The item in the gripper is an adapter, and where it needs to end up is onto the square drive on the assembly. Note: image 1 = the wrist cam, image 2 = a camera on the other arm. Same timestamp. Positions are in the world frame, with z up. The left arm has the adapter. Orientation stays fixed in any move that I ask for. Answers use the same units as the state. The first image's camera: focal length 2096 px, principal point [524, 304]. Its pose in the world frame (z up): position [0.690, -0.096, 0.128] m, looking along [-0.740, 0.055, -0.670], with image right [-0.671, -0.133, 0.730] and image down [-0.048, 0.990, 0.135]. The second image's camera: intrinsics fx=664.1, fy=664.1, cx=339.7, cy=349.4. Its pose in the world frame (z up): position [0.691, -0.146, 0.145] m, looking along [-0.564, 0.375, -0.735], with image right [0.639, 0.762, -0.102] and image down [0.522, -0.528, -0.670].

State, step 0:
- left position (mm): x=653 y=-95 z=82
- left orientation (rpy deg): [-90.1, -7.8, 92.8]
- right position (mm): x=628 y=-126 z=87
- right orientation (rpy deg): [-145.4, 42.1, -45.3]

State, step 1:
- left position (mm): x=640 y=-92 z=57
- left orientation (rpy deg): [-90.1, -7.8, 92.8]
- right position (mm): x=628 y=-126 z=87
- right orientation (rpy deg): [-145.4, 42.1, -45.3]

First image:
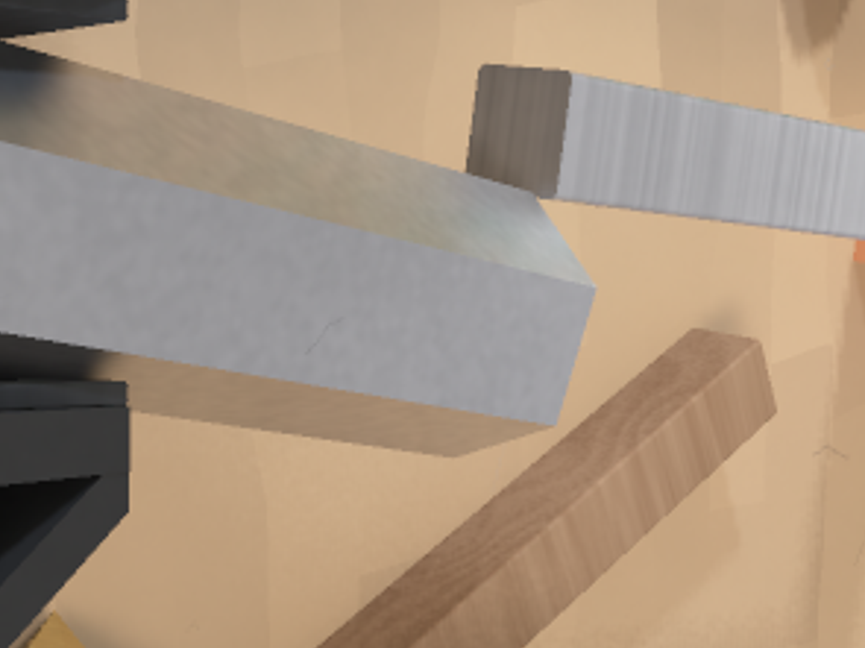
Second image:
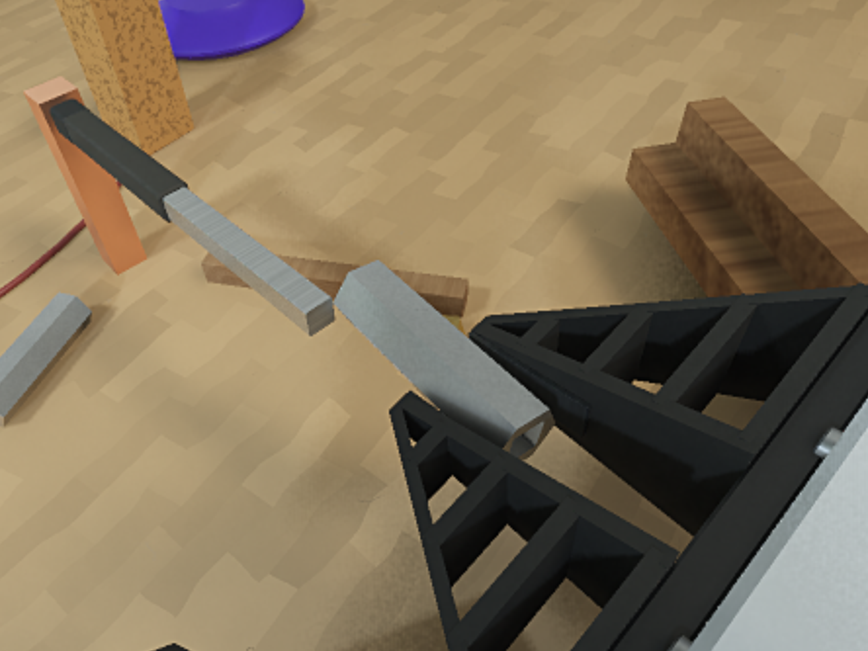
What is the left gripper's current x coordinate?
640 mm

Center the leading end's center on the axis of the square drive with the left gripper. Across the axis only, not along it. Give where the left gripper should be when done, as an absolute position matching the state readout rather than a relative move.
x=640 y=-102 z=56
